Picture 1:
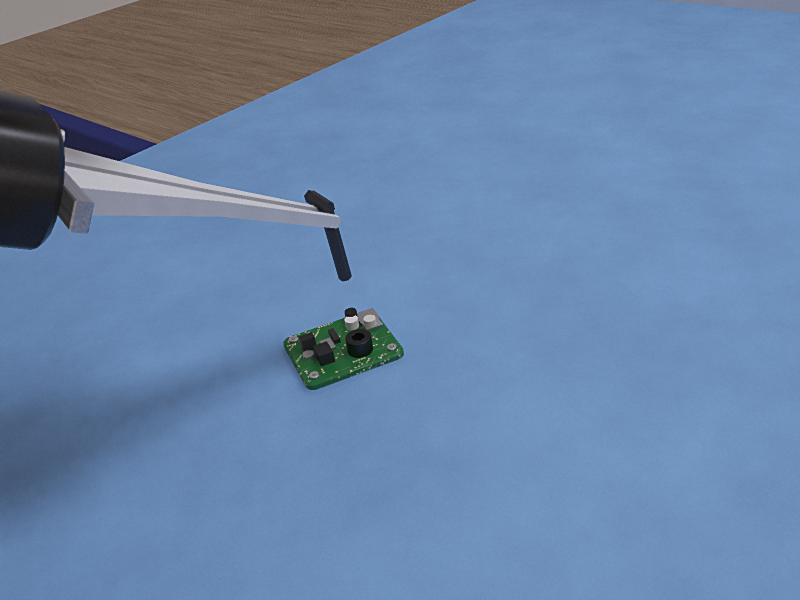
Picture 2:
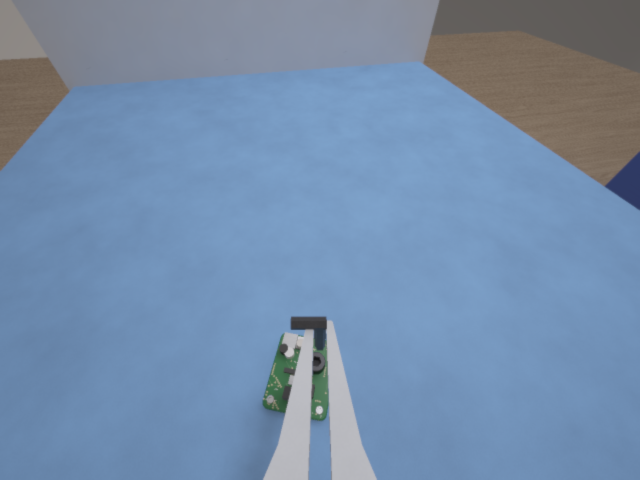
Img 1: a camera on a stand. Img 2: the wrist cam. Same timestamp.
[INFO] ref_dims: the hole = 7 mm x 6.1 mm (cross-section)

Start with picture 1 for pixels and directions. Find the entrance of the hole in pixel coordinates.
(358, 336)

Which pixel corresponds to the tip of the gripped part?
(345, 278)

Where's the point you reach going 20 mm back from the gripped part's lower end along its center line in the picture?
(335, 243)

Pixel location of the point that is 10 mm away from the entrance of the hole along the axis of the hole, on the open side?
(355, 320)

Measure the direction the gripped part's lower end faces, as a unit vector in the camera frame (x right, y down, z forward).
[0.18, 0.78, 0.59]

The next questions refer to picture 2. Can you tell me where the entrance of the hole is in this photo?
(316, 361)

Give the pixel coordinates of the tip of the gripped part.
(320, 345)

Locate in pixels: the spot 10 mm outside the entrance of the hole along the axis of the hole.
(316, 356)

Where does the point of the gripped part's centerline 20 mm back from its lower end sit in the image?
(320, 335)

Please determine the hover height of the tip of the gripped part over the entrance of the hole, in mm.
37.7

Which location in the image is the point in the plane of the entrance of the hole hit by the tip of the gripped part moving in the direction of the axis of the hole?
(319, 364)

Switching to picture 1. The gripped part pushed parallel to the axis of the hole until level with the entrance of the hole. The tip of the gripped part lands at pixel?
(356, 340)

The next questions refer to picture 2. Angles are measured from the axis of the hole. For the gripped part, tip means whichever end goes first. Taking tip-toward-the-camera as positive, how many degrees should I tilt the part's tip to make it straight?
5.0 degrees

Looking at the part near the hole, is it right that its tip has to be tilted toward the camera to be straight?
Yes

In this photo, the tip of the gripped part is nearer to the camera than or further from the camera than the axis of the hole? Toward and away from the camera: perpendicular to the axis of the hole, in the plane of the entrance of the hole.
nearer

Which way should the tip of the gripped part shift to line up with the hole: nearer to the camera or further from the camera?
further

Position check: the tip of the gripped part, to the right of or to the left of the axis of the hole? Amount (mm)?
2.4 mm right

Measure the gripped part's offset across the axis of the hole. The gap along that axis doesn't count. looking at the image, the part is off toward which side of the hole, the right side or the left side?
the right side
